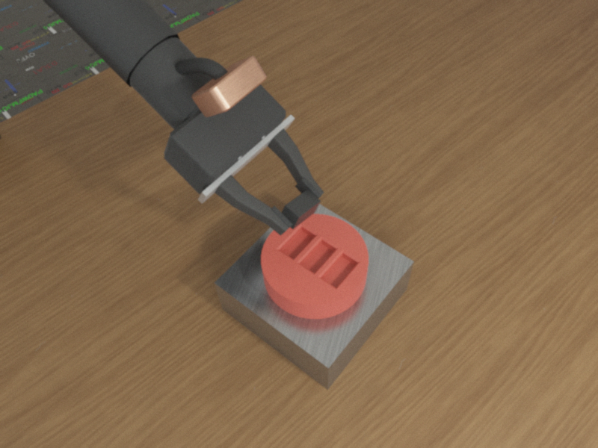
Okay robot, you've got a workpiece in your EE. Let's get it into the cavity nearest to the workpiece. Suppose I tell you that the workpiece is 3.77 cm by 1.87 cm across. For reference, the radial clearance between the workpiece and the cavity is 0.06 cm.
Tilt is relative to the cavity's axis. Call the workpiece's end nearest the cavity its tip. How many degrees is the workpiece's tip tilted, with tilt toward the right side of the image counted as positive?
-21°

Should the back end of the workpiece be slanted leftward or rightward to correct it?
It should be slanted leftward.

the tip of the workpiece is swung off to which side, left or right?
left

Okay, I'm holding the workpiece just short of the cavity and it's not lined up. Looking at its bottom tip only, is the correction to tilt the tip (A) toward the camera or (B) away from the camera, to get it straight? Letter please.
B

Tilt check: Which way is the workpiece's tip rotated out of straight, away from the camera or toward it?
The tip is rotated 5° toward the camera.
